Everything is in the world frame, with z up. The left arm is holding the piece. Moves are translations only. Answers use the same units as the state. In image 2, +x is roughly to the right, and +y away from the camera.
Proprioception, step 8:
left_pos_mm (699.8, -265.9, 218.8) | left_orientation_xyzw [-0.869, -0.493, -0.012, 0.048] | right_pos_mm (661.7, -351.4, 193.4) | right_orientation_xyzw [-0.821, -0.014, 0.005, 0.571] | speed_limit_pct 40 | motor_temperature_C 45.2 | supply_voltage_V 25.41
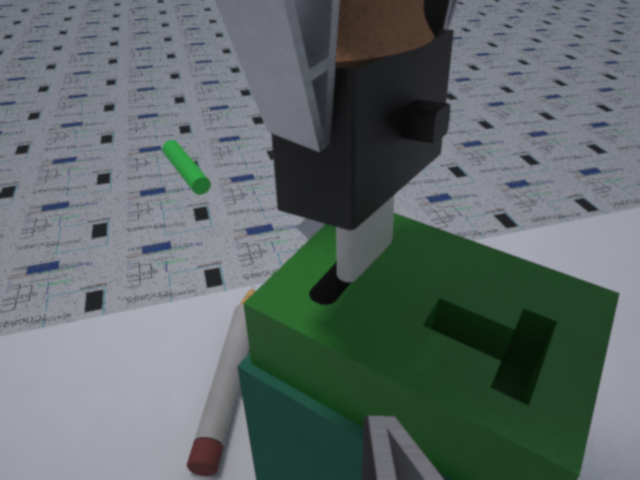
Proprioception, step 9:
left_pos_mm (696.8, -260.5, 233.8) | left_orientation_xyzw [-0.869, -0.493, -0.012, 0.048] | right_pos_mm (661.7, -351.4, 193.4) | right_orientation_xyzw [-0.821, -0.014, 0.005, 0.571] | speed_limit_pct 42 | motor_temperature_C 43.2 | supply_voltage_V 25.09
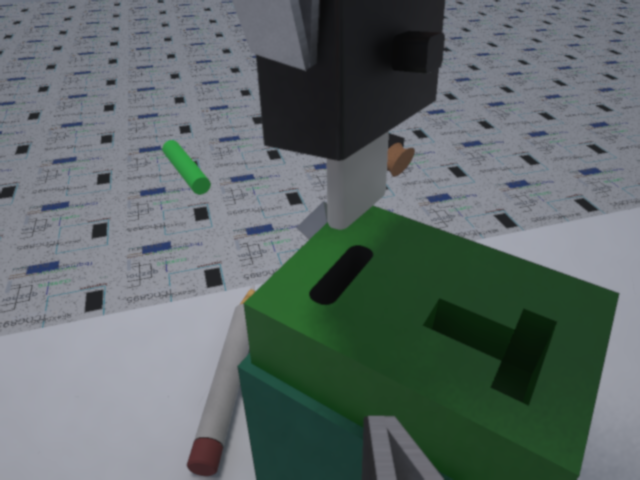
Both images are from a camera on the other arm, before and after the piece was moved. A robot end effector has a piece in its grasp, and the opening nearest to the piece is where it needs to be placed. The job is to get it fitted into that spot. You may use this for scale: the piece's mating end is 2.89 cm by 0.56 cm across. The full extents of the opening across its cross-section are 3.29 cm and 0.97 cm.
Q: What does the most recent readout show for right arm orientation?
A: [-0.821, -0.014, 0.005, 0.571]
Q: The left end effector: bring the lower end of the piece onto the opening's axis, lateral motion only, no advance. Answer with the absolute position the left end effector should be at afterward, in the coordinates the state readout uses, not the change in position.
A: (693.2, -258.2, 233.8)
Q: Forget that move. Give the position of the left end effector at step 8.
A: (699.8, -265.9, 218.8)
